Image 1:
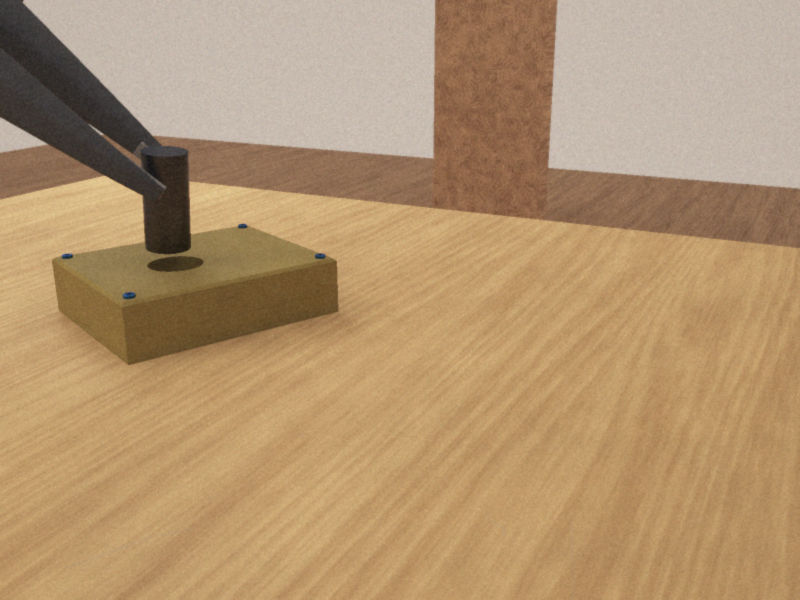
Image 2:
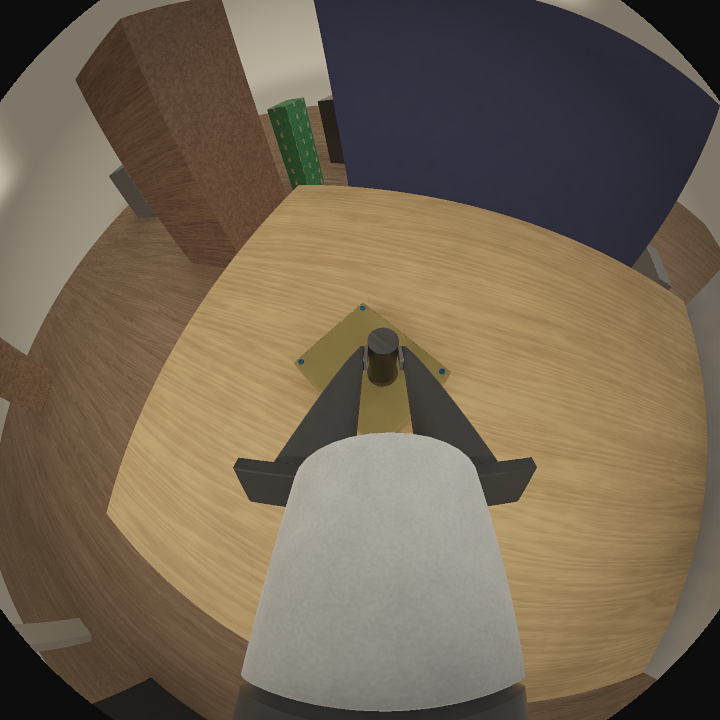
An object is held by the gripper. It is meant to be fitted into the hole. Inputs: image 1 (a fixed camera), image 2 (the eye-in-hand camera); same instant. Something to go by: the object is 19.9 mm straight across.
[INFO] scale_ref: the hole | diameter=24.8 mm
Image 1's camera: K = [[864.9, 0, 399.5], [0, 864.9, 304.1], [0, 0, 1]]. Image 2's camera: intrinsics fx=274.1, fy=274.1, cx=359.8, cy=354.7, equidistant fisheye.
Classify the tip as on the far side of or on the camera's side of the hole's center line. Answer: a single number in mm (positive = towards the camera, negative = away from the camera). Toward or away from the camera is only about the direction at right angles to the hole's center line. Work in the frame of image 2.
3
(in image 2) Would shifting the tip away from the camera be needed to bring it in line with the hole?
yes
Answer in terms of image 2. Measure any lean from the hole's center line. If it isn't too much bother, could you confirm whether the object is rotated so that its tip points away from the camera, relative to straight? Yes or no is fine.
No
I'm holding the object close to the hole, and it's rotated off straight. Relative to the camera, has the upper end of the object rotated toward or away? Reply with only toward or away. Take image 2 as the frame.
away
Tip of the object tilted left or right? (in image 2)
Left
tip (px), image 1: (168, 246)
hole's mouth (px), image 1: (175, 263)
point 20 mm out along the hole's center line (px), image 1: (171, 220)
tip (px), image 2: (382, 371)
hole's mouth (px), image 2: (382, 372)
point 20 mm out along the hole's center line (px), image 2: (381, 361)
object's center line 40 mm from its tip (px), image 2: (383, 343)
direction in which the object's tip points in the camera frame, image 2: [0.06, 0.50, 0.86]
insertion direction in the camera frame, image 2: [0.11, 0.43, 0.89]
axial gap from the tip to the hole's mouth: 8 mm
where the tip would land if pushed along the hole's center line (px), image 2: (382, 375)
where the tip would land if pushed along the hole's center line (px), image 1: (169, 263)
